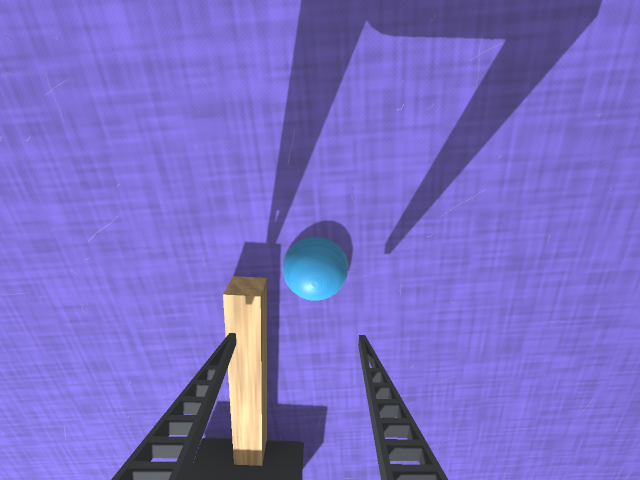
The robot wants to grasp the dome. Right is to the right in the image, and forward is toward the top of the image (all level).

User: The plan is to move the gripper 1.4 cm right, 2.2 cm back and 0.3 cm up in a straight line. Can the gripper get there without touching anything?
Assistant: Yes
